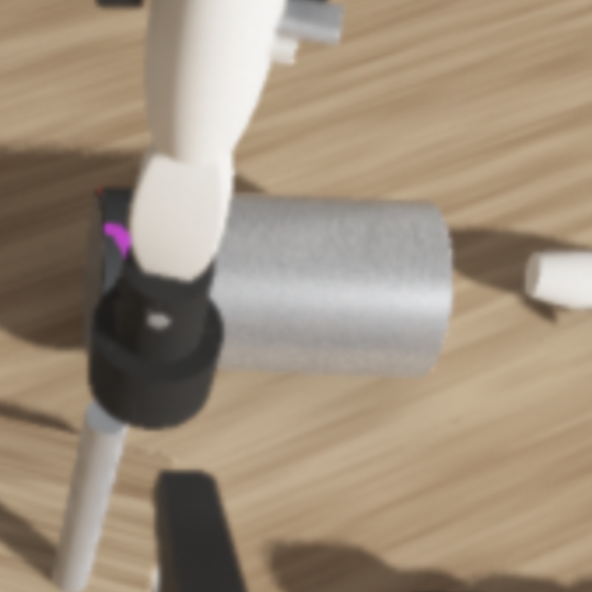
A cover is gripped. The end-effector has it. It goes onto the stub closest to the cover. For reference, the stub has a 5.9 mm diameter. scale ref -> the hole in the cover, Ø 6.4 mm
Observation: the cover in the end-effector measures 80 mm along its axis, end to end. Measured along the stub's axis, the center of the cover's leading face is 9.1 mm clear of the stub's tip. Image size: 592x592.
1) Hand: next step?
Swing the cover's top 3 deg right, pivoting on its bottom. Move the cover 0.41 cm left and 0.14 cm toward the camera. Then guide it straight on.
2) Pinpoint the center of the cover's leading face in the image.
(149, 377)
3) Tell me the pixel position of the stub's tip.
(107, 415)
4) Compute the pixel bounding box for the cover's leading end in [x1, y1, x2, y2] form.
[86, 326, 212, 431]
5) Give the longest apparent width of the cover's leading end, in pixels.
126
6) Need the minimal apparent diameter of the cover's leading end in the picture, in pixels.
104
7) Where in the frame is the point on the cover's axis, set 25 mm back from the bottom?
(169, 262)
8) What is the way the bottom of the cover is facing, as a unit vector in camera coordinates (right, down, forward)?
[0.04, 0.56, 0.83]
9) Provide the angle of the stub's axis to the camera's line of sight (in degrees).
32
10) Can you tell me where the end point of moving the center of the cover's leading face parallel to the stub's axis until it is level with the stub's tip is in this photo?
(139, 414)
